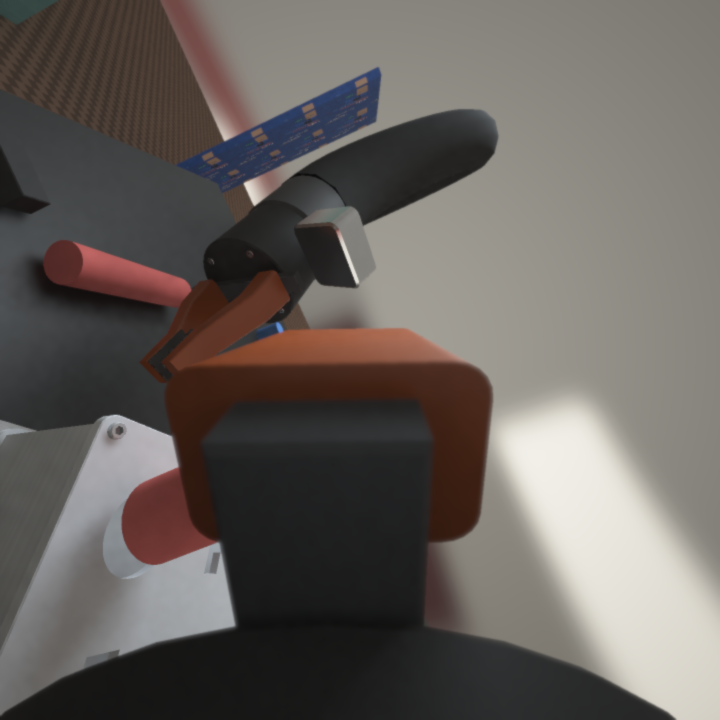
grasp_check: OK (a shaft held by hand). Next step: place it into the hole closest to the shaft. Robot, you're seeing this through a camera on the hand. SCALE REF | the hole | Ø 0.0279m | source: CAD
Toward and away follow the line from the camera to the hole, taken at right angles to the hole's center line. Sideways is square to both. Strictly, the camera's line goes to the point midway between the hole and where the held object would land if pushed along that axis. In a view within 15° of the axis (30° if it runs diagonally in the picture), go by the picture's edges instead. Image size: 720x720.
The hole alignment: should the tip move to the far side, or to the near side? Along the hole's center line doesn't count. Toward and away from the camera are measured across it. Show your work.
Tip at [158, 519], hole at [142, 531]
Gap along the axis ≈ 12.3 mm
Pushed straight in, it lands at [130, 520]
Its miss has a component of 15.4 px to the near side
Scale that way ≈ 2.5 px/mm
Offset = 15.4 / 2.5 = 6.2 mm
Answer: far side
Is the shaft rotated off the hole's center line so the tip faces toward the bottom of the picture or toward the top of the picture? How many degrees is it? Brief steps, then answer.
Tip at [158, 519]
10 mm back along its center line: [183, 509]
If it were straight, that would be at [183, 518]
The difference has a component of 9.6 px toward the top of the picture
At about 3.45 px/mm, that's 9.6 / 3.45 = 2.8 mm
Its back end leans asin(2.8 / 10) = 16° that way, so its tip points toward the bottom of the picture
Answer: down, 16°
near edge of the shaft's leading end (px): [121, 519]
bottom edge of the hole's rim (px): [131, 578]
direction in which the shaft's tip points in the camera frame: [-0.90, 0.40, 0.14]
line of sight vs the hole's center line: 43°
